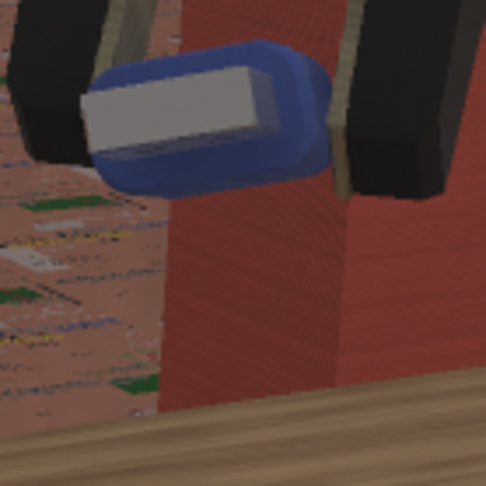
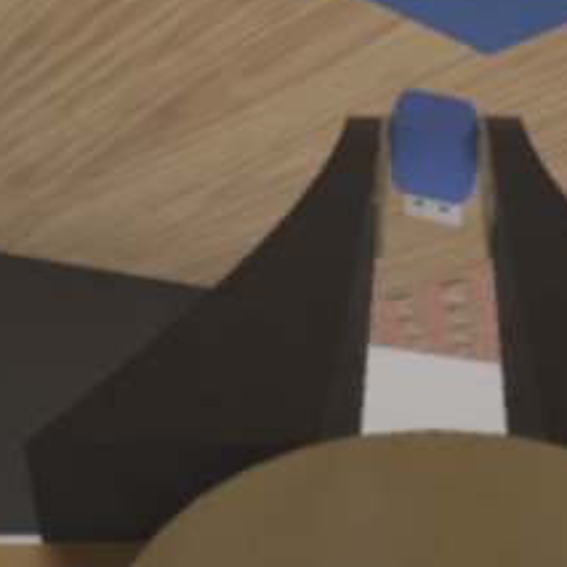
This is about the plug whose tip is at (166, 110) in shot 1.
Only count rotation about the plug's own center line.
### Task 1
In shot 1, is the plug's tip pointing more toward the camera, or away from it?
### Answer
toward

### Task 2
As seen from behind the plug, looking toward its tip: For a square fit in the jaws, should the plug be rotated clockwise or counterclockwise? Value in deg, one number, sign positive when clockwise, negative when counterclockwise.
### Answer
-15.4

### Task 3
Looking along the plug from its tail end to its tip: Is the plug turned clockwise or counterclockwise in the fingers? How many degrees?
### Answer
clockwise, 15.4°
